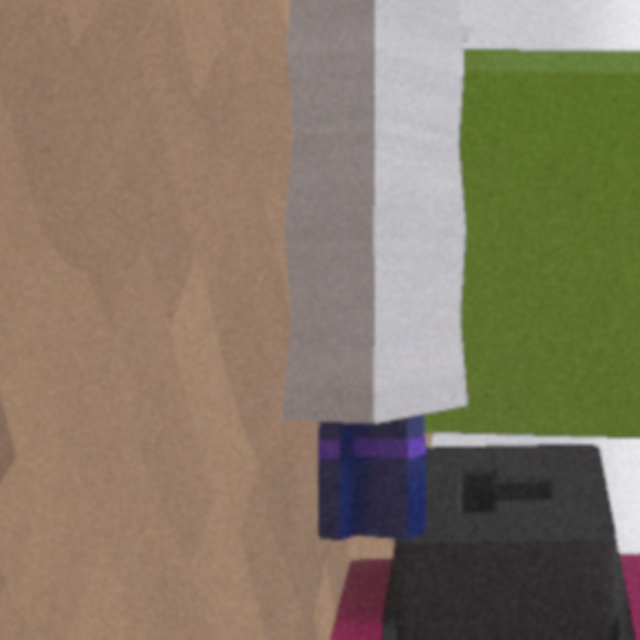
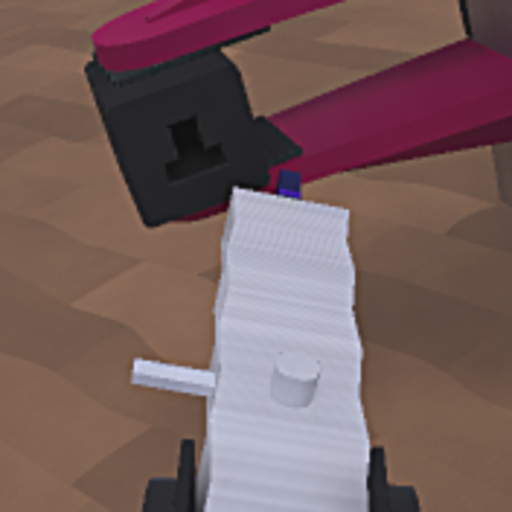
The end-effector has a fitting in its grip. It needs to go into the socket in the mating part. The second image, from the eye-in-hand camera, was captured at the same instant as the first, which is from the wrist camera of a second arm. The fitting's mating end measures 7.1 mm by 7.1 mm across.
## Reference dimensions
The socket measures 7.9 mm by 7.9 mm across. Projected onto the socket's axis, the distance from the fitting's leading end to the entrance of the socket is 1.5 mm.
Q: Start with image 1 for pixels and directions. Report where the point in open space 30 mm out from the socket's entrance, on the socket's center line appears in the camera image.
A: (500, 162)
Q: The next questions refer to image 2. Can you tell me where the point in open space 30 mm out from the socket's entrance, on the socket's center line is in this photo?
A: (249, 242)
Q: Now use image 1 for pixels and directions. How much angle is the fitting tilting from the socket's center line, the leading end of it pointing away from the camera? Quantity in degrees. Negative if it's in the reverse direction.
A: -18
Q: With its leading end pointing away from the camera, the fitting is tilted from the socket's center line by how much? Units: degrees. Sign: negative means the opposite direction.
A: -18
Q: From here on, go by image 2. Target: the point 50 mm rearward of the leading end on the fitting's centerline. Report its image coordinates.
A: (281, 430)
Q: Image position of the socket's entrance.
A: (190, 148)
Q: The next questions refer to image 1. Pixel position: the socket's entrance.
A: (505, 489)
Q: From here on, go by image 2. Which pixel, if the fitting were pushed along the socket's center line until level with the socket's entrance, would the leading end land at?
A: (281, 188)
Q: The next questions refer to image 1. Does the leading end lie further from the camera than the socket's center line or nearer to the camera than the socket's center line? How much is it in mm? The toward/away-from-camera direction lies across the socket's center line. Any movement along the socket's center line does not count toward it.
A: Nearer, 9.9 mm
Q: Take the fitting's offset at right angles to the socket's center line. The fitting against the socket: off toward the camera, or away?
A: toward the camera
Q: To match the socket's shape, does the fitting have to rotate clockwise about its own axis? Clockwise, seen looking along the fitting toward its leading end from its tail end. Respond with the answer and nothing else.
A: No
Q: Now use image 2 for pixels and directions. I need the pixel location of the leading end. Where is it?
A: (285, 192)
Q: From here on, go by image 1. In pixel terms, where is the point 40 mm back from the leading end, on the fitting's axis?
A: (379, 50)
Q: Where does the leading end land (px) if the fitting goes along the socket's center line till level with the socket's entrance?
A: (379, 551)
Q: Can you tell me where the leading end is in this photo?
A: (378, 534)
